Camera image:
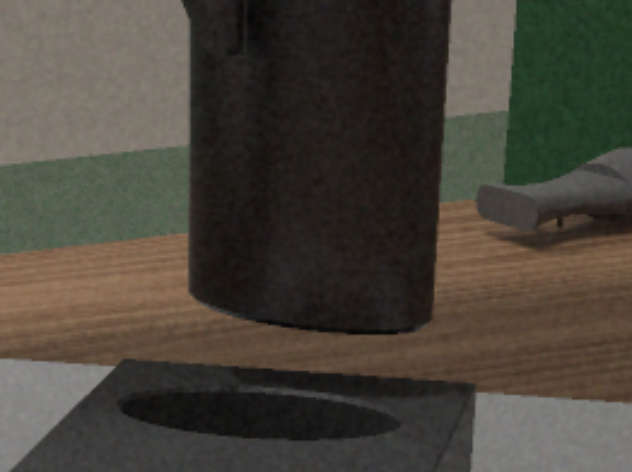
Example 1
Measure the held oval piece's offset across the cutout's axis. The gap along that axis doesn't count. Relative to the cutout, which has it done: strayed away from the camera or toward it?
away
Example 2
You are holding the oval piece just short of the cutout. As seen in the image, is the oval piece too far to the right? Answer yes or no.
Yes
